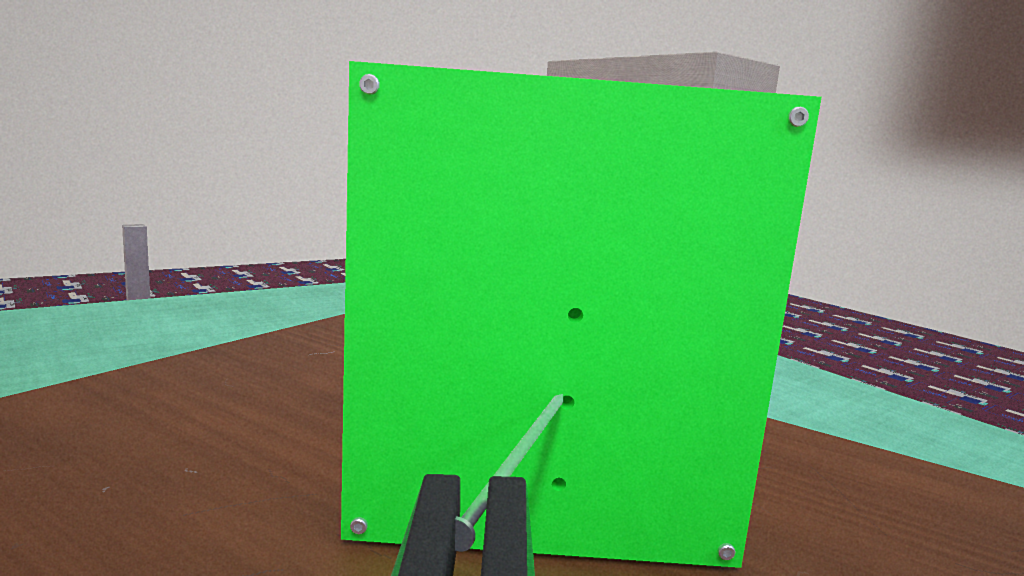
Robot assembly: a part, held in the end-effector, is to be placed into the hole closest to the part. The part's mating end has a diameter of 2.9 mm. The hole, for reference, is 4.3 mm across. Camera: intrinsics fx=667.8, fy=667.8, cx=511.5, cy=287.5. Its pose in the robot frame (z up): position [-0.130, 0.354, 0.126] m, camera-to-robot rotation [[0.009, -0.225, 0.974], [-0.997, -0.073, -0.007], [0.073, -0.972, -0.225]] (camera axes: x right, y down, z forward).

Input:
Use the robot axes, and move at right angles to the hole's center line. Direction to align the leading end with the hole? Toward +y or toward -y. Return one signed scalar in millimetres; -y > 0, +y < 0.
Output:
1.7
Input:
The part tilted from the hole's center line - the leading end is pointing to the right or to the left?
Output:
Right
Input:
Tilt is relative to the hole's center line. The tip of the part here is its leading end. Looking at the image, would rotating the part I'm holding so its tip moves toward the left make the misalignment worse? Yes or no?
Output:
No
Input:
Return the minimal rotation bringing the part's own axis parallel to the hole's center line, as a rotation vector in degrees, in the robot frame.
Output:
[0, 1, 19]
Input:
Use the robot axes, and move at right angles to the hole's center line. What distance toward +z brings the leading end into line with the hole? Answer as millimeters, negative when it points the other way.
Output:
-2.7
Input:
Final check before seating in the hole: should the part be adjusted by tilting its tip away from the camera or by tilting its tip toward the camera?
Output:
It should be adjusted by tilting its tip 4° toward the camera.
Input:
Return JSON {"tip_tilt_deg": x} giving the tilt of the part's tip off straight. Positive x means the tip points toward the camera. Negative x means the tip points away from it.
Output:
{"tip_tilt_deg": -4}
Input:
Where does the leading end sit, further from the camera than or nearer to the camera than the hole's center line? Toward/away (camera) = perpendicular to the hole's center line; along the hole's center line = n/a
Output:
Nearer
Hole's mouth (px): (567, 402)
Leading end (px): (562, 394)
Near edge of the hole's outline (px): (565, 395)
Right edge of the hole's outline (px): (574, 401)
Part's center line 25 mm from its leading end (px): (536, 429)
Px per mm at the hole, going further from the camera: 3.3
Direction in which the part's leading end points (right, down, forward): [0.33, -0.21, 0.92]
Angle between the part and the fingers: 19 degrees
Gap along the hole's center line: 1.2 mm
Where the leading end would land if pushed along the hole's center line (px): (561, 393)
